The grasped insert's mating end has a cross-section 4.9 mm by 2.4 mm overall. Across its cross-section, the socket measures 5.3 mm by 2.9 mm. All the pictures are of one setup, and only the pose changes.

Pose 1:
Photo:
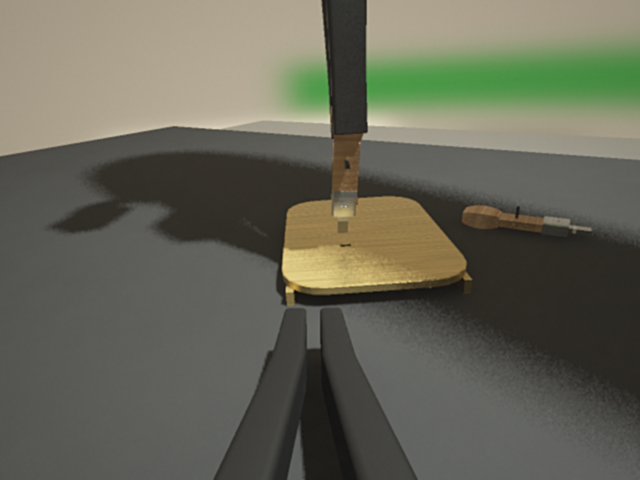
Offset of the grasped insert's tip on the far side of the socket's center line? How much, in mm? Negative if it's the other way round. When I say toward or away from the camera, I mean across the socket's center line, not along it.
1

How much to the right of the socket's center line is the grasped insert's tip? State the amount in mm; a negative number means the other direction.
-1
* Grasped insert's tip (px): (342, 231)

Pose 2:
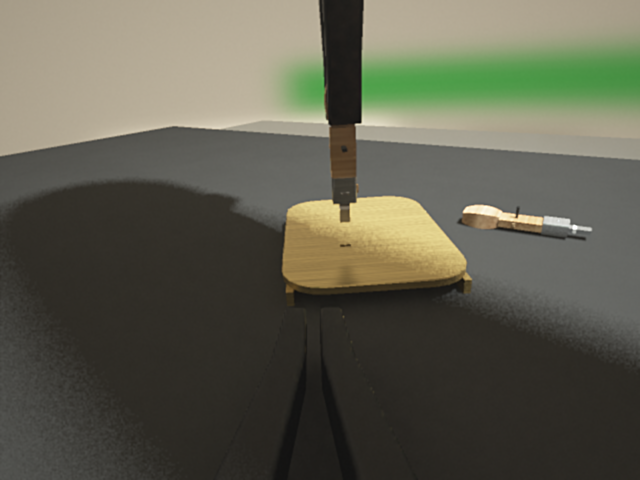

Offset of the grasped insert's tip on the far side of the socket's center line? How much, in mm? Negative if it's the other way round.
0

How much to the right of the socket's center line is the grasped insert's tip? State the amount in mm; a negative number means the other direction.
0
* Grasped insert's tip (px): (344, 221)

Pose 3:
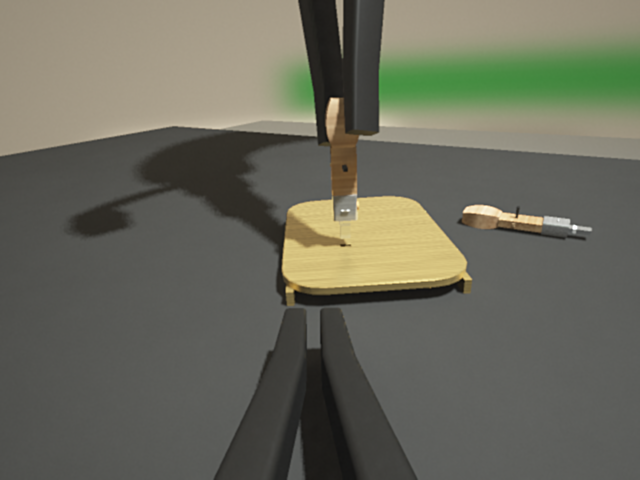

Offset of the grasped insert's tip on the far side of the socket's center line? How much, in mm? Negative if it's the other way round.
0

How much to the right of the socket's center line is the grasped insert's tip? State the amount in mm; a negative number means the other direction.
0
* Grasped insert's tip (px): (345, 237)

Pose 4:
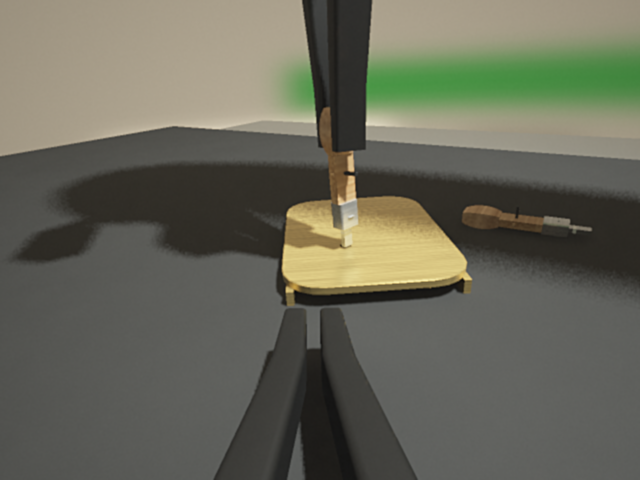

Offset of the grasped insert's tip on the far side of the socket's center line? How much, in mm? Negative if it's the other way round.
-2

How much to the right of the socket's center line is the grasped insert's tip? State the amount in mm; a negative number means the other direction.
1
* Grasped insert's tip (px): (347, 245)

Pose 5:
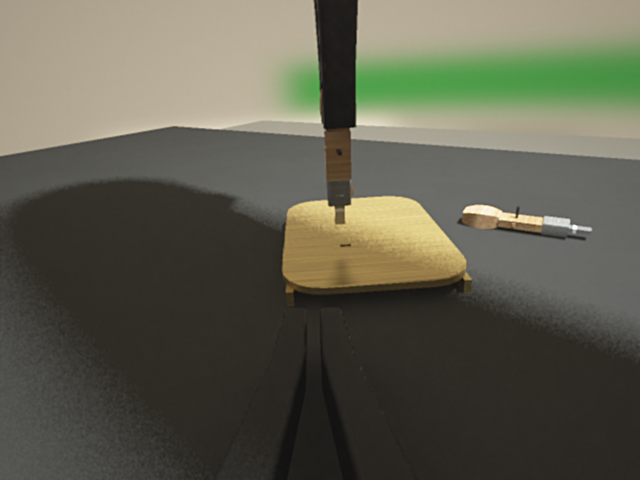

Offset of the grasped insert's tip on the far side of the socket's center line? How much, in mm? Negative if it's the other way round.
2

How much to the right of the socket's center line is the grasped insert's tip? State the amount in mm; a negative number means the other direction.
-2
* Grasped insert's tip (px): (340, 223)

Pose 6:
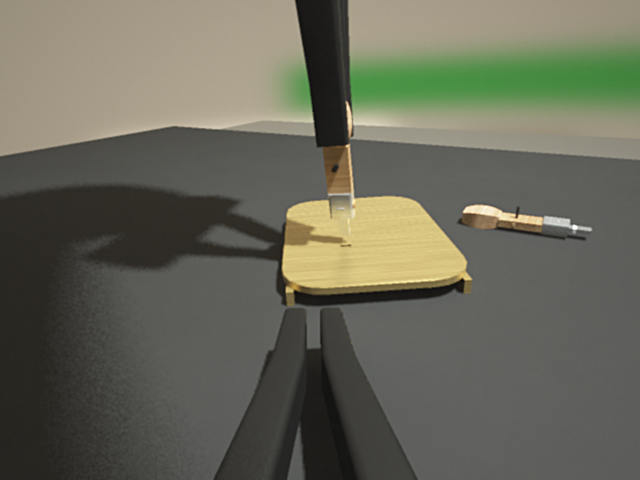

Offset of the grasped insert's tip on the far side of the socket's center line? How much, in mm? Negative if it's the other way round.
3

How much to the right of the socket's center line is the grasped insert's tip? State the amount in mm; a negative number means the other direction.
0
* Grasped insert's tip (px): (344, 234)
